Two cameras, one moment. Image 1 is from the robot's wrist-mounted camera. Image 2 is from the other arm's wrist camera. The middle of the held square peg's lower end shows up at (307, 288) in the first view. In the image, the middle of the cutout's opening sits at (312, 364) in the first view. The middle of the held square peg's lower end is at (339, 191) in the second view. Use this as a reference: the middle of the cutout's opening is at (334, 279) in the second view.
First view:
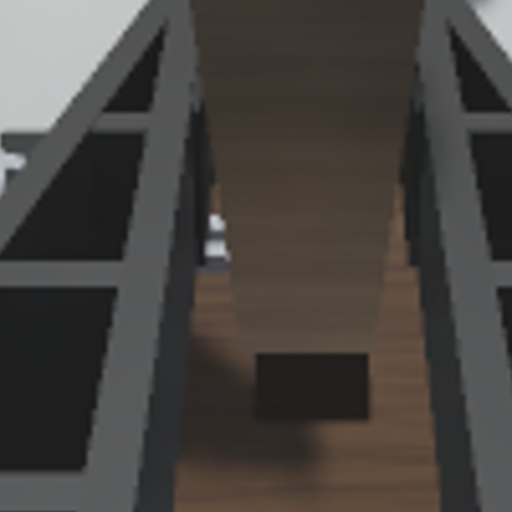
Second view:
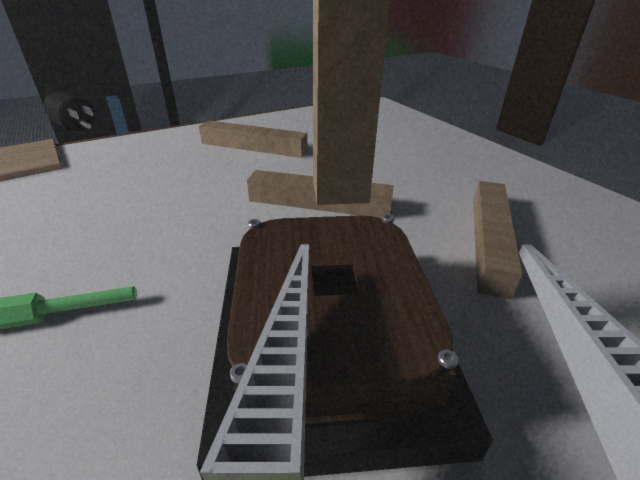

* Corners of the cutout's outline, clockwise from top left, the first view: (255, 308), (369, 308), (370, 422), (253, 421)
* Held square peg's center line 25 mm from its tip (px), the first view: (307, 221)
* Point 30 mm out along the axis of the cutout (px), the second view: (337, 212)
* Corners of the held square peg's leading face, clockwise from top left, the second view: (312, 180), (360, 179), (369, 203), (316, 205)
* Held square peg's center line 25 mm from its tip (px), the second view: (343, 113)
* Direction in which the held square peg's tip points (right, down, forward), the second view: [-0.01, 0.81, 0.58]
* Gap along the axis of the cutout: 39 mm
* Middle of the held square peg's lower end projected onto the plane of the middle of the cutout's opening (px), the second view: (335, 280)
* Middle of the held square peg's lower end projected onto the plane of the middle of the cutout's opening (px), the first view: (307, 366)
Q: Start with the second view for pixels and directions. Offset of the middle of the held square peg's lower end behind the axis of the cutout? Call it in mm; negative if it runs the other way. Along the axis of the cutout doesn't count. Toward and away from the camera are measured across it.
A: -1
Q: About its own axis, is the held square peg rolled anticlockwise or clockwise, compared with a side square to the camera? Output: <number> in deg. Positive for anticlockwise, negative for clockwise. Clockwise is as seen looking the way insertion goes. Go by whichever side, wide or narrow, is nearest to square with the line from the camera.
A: 9
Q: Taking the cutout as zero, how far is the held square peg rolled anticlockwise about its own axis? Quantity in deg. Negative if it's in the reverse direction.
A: 0
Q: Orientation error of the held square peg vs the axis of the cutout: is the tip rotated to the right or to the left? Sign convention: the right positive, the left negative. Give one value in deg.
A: 0
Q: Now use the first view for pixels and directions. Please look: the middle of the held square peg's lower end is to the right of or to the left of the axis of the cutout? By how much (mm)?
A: 1 mm left
